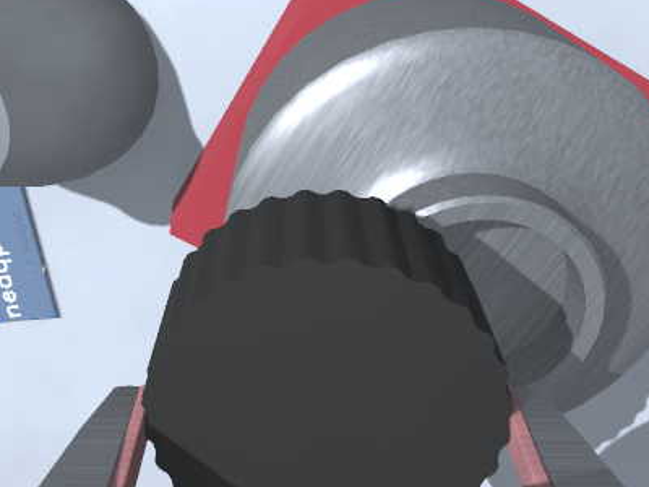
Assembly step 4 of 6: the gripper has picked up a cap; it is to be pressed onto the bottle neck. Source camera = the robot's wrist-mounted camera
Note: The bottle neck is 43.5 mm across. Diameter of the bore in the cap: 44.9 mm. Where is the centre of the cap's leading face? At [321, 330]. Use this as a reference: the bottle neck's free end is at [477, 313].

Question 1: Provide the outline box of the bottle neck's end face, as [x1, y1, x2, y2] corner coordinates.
[354, 203, 604, 412]
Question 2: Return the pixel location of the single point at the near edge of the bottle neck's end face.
[458, 205]
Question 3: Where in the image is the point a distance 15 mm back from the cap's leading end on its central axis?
[324, 396]
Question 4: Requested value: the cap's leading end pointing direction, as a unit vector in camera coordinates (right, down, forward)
[0.03, -0.32, 0.95]
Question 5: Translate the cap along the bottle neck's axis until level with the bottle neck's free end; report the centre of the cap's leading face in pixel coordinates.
[320, 311]
